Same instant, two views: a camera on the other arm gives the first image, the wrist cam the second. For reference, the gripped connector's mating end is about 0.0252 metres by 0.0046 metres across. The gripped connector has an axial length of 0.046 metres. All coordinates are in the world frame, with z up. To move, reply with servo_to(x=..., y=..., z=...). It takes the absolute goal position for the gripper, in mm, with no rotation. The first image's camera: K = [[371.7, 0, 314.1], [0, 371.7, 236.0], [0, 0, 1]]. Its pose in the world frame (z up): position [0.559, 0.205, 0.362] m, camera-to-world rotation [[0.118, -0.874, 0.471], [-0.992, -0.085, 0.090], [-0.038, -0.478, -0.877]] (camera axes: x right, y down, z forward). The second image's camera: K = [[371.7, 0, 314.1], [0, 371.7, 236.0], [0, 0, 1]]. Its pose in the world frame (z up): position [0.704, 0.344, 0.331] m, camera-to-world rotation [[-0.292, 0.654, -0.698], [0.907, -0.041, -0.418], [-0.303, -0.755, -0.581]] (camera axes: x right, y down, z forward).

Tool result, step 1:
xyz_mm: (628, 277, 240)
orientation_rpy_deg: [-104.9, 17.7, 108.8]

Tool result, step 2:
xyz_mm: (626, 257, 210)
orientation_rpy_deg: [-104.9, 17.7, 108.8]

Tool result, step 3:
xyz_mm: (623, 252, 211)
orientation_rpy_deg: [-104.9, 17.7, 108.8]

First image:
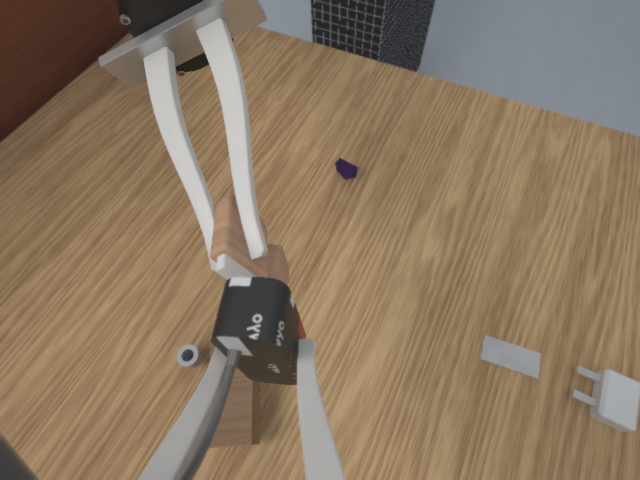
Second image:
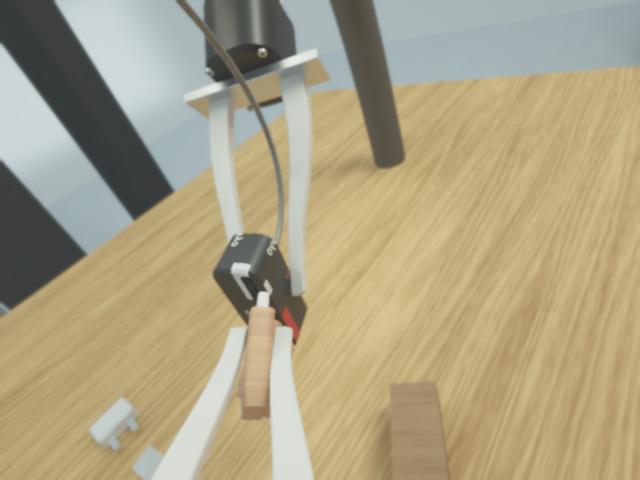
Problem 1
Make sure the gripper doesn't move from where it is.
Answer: servo_to(x=623, y=252, z=211)

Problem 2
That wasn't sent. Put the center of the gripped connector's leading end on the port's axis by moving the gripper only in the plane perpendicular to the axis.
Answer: servo_to(x=623, y=247, z=213)
